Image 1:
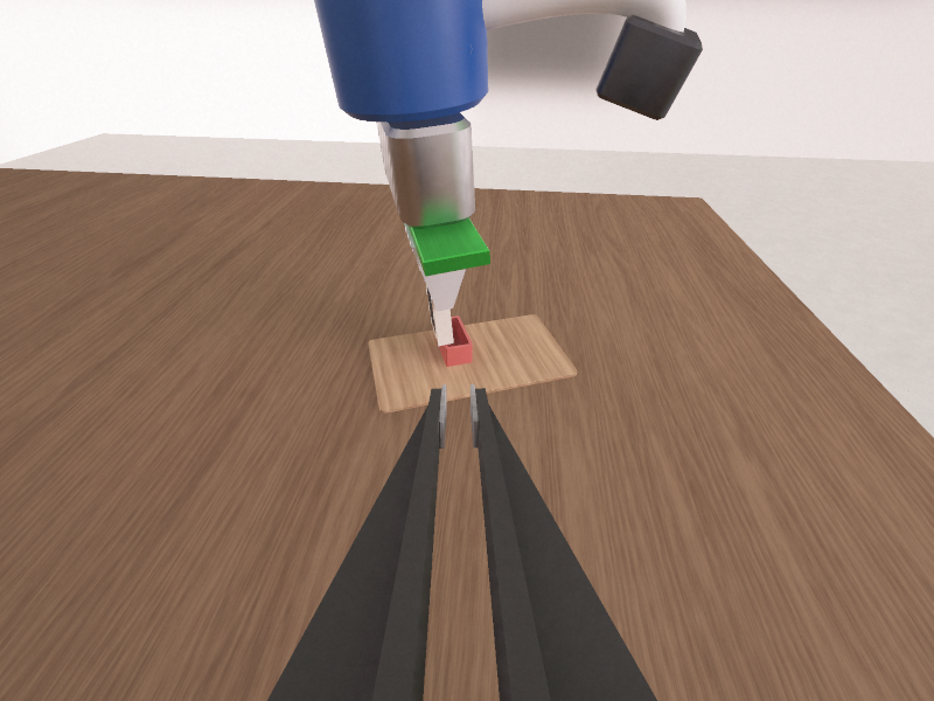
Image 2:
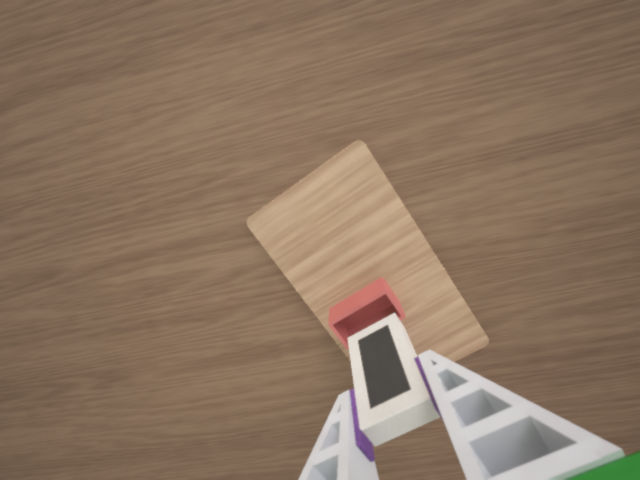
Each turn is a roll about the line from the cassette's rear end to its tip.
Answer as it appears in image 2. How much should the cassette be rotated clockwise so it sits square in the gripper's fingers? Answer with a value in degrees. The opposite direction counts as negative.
0.0
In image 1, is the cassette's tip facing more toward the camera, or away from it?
Away
